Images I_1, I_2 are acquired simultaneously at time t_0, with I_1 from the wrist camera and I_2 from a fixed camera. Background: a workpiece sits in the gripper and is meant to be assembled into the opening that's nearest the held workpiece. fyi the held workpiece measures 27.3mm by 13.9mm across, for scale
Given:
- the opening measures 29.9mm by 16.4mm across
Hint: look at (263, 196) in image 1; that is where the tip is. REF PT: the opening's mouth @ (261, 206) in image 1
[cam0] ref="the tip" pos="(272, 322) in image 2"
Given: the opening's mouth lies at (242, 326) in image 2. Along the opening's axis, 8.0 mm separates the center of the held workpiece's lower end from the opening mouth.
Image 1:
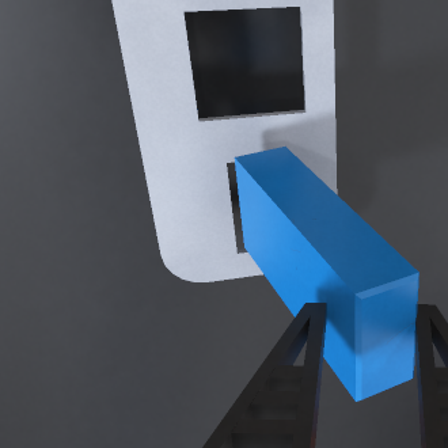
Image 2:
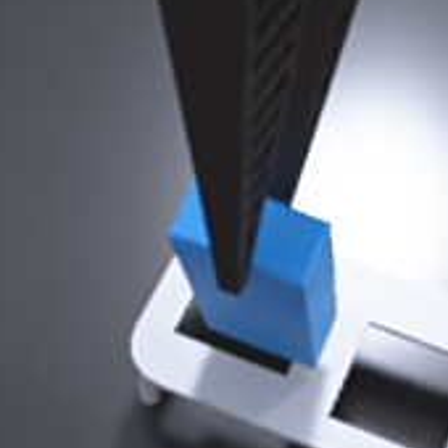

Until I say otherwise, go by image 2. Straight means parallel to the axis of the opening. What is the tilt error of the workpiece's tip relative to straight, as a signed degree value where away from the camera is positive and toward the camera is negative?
+14.4°

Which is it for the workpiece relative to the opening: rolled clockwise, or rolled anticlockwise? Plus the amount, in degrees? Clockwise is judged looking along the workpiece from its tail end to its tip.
0.0°

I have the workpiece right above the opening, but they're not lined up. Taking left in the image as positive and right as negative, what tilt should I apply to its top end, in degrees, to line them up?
-4.8°

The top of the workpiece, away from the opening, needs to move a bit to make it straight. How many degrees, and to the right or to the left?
4.8° to the right

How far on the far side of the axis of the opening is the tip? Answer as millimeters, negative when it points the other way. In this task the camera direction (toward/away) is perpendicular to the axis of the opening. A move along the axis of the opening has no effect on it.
-3.1

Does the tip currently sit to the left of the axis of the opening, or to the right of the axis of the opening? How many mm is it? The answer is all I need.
7.2 mm right

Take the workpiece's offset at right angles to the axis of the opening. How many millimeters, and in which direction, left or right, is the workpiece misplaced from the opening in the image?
7.2 mm, right
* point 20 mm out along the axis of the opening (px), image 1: (269, 245)
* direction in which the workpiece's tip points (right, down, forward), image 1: [-0.50, -0.46, 0.73]
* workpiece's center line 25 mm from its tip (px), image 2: (265, 292)
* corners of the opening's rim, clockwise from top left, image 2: (201, 279), (312, 321), (286, 376), (172, 332)
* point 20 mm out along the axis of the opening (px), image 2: (242, 284)
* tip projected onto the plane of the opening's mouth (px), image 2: (272, 338)
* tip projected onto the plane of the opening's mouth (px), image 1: (260, 182)

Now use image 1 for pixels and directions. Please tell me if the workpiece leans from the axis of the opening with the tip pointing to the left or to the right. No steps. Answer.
left

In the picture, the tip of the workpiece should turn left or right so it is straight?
right

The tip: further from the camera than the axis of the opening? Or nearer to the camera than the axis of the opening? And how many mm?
7.8 mm nearer

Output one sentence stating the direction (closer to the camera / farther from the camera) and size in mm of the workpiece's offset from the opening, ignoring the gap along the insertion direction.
The workpiece is 7.8 mm closer to the camera.
